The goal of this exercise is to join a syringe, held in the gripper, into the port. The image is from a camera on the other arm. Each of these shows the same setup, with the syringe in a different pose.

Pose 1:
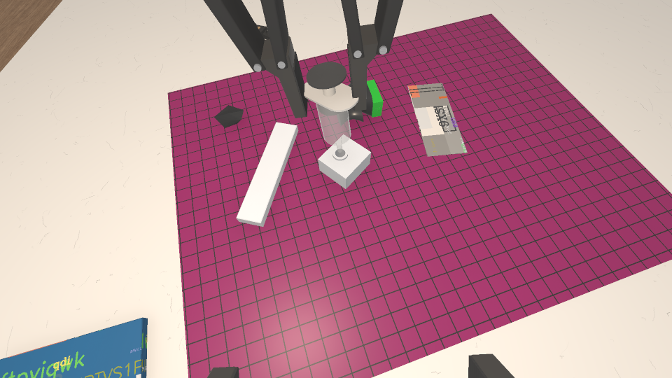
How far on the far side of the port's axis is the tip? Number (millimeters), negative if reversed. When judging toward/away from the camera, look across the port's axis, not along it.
-2
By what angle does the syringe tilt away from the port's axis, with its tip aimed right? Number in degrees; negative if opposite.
+6
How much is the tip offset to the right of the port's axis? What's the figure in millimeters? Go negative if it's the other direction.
0
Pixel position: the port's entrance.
x=340, y=152

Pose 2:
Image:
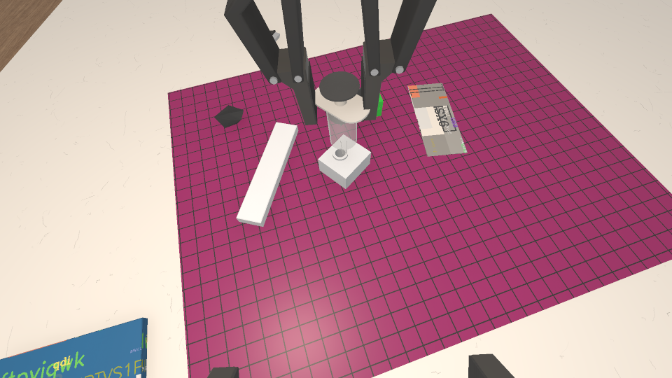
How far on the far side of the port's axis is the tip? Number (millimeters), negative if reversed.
0
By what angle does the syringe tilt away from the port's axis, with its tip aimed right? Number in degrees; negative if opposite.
+2
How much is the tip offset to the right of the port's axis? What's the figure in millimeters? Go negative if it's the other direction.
+4
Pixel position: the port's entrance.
x=340, y=152

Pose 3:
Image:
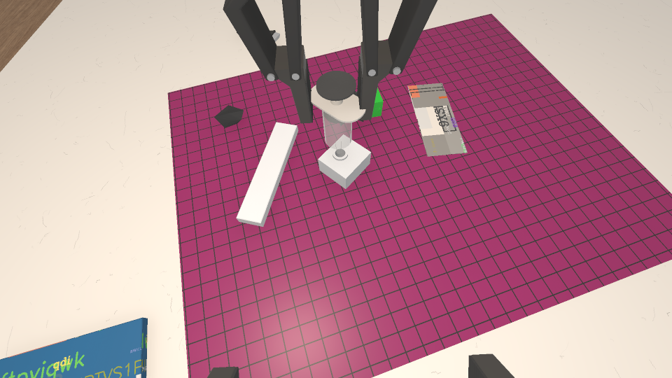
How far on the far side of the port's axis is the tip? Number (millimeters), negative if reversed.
+1
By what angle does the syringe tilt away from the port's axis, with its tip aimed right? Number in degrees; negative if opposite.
0
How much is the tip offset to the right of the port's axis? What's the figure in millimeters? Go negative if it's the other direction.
-1
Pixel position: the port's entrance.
x=340, y=152

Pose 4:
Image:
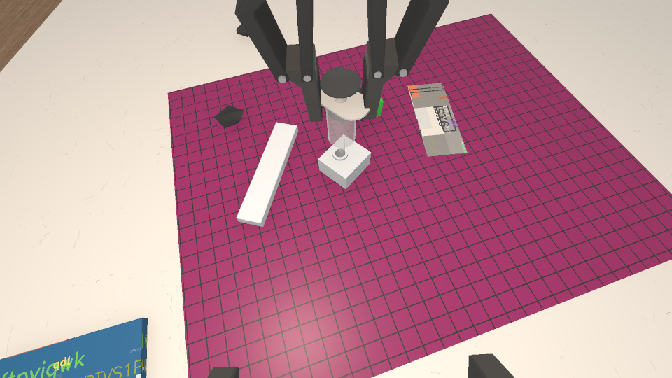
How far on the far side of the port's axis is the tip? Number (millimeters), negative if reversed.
0
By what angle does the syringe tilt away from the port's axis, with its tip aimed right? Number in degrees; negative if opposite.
0
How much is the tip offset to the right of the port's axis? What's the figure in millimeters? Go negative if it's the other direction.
+2
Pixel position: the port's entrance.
x=340, y=152
